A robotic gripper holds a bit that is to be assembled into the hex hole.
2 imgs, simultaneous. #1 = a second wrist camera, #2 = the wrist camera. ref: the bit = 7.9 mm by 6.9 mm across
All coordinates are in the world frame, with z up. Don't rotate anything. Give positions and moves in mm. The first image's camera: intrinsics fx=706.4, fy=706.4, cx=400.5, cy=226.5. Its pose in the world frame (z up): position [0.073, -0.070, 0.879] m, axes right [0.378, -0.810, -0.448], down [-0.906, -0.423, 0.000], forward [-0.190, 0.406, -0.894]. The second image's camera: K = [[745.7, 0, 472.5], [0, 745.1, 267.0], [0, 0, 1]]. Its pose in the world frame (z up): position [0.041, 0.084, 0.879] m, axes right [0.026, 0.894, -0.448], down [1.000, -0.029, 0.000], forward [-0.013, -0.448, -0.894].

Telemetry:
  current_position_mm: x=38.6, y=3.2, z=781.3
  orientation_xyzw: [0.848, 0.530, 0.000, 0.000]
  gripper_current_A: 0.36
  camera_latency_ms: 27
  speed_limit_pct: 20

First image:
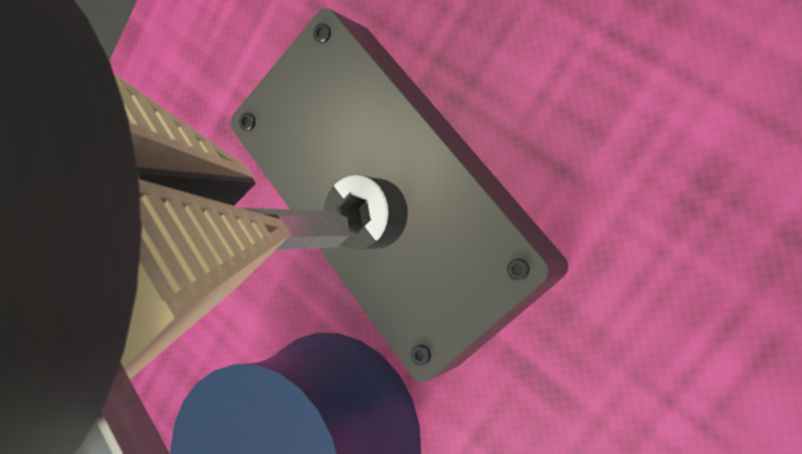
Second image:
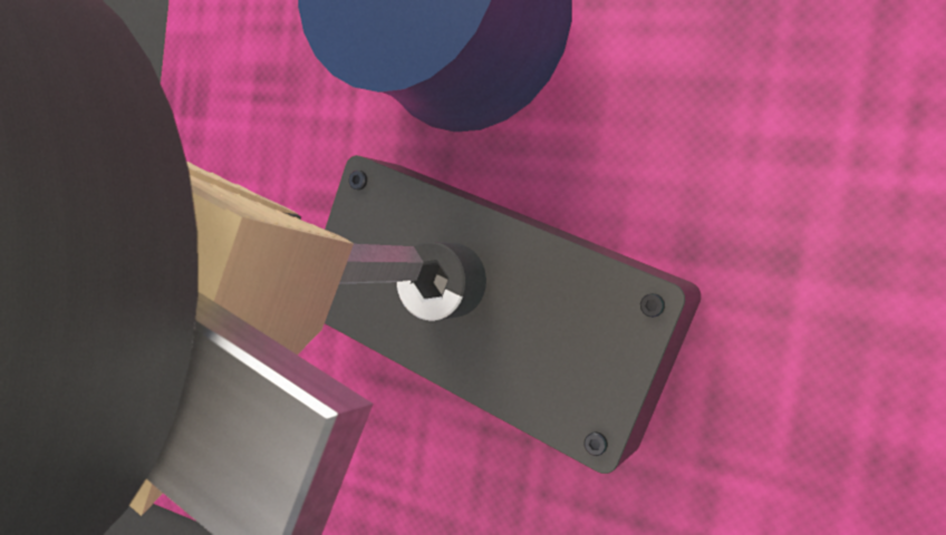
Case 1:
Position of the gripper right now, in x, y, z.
x=38.6, y=3.2, z=781.3

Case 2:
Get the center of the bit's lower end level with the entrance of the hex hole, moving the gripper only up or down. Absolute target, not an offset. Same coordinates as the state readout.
x=38.6, y=3.2, z=774.6
